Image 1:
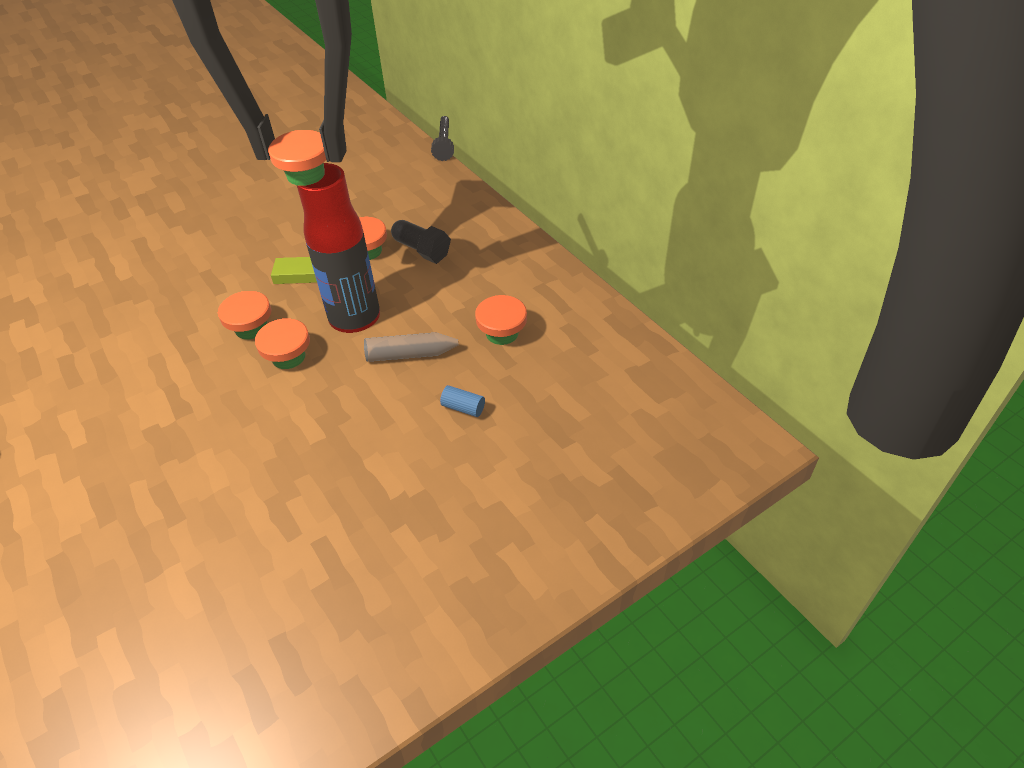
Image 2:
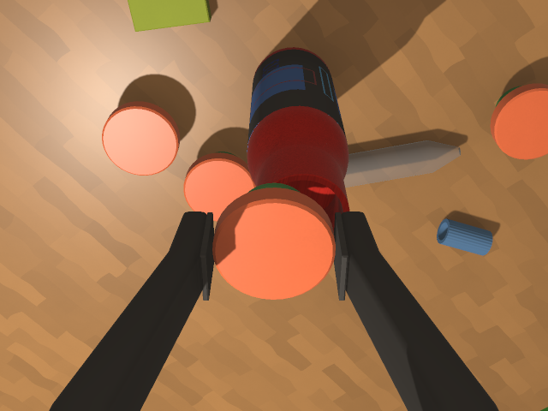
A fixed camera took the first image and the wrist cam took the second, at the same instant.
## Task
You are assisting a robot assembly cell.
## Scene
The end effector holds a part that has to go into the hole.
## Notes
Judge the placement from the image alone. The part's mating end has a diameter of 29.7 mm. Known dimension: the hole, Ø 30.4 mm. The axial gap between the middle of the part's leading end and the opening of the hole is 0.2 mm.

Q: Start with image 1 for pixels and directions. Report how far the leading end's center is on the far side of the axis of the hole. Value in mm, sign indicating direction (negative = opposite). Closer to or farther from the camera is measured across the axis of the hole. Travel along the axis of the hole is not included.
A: 4.9
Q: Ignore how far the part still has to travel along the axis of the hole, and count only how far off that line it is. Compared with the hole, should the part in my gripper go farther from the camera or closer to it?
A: It should go closer to the camera.
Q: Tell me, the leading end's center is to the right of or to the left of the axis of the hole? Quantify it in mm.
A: left, 9.4 mm
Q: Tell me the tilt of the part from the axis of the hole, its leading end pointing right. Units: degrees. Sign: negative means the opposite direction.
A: 0
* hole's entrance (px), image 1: (319, 176)
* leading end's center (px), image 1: (305, 174)
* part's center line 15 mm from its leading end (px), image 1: (301, 156)
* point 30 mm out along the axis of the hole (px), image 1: (310, 138)
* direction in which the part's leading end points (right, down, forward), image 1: [0.03, 0.67, 0.74]
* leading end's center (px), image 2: (273, 214)
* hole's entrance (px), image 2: (302, 216)
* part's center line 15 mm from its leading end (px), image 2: (274, 237)
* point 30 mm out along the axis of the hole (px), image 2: (305, 264)
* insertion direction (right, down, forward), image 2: [0.00, -0.52, 0.86]
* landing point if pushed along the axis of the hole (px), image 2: (273, 214)
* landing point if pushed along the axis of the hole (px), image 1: (305, 175)
